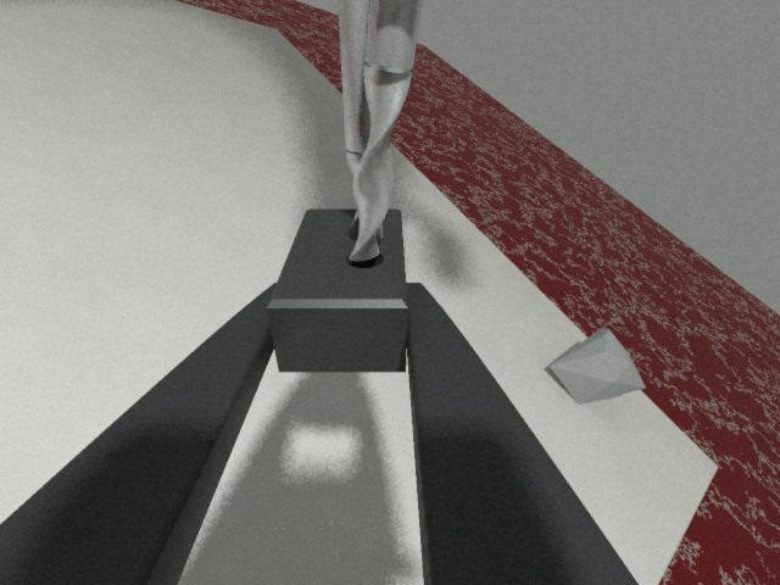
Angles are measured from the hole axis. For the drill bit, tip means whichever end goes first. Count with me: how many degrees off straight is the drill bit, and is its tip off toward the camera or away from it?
2 degrees, away from the camera.

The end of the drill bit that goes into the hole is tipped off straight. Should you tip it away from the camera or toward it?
toward

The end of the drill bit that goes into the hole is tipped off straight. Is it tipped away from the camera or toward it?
away

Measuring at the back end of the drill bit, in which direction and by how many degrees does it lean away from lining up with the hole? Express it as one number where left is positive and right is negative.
-8°
